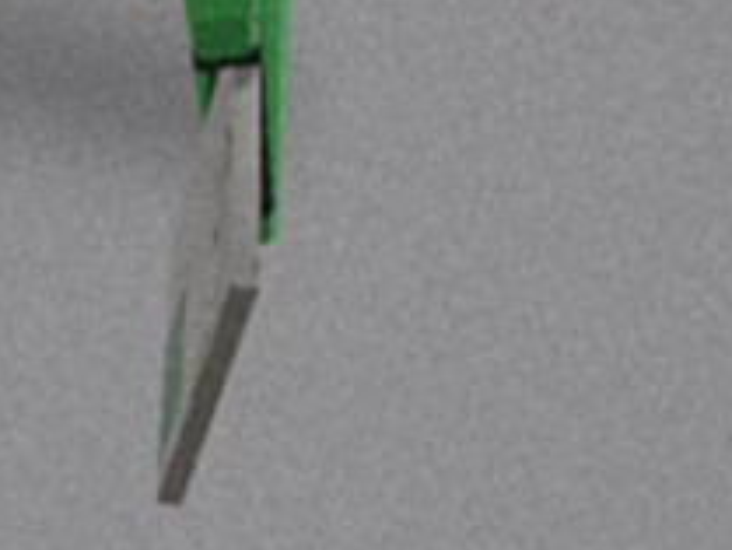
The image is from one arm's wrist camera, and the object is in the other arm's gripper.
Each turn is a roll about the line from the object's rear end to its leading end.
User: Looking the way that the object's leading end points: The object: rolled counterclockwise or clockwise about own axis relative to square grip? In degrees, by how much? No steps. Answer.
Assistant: 19.4° counterclockwise
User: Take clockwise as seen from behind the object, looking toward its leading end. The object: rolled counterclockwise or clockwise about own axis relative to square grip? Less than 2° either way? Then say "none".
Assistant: Counterclockwise
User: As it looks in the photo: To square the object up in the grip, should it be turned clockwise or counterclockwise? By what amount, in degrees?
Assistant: 19.4° counterclockwise
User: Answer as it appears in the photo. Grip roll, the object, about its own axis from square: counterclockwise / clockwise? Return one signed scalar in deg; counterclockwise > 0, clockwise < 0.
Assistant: -19.4
